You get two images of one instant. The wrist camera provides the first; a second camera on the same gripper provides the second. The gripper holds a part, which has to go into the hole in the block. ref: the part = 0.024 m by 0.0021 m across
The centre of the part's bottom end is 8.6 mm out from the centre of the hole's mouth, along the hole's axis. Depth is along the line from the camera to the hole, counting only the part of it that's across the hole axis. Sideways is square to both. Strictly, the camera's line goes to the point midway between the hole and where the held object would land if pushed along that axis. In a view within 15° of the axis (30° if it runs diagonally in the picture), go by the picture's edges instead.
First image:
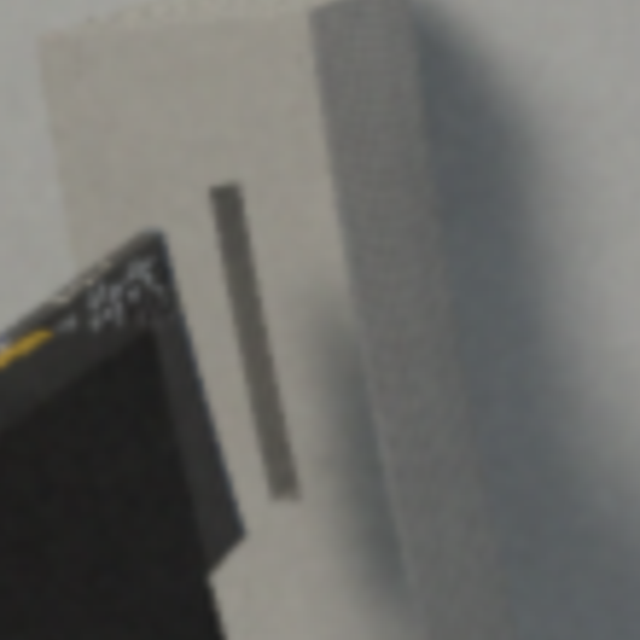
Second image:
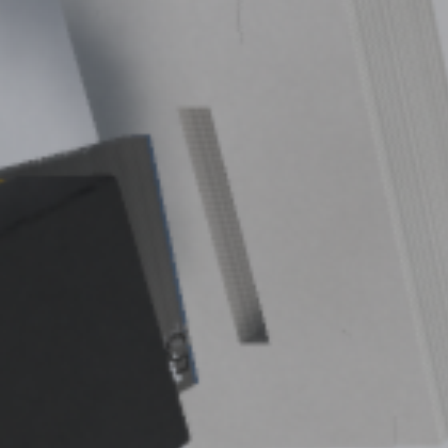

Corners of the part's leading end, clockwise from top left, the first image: [142, 230], [165, 228], [249, 535], [227, 534]
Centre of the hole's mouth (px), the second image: [225, 229]
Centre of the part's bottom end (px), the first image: [194, 386]
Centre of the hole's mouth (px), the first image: [254, 347]
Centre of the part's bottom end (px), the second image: [165, 261]
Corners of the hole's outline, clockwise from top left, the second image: [177, 107], [209, 107], [270, 343], [239, 344]
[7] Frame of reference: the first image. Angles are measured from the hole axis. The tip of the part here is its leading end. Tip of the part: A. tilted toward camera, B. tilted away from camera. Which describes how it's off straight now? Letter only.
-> A
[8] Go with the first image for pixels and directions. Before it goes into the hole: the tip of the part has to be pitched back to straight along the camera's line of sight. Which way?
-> Away from the lens
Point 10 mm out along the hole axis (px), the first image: [184, 393]
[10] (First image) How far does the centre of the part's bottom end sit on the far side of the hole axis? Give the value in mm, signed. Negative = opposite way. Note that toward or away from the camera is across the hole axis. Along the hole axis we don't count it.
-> 0
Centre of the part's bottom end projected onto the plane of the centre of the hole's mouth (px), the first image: [254, 347]
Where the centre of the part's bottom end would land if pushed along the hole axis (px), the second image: [224, 228]
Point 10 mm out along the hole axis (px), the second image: [155, 267]
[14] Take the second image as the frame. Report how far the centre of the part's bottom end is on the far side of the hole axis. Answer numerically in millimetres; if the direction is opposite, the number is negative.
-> 0
